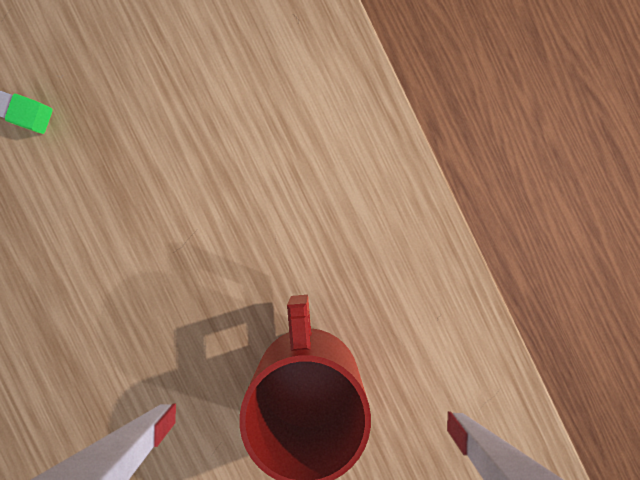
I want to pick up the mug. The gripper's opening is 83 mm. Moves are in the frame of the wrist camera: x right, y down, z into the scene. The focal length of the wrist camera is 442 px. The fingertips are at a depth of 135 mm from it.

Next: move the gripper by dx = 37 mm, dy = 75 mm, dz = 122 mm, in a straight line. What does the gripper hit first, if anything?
Nothing

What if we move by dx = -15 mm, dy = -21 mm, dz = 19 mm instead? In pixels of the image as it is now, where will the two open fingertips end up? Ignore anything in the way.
(149, 332) and (387, 339)

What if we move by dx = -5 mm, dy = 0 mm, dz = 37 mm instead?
(194, 376) and (407, 382)

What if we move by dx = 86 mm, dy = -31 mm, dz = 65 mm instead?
(413, 289) and (596, 294)

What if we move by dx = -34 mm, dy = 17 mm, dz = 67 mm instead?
(149, 392) and (331, 397)

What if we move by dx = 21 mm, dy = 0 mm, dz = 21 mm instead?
(254, 390) and (489, 396)

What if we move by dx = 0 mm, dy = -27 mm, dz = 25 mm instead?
(198, 310) and (427, 317)

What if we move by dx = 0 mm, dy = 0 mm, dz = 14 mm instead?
(189, 397) and (435, 404)
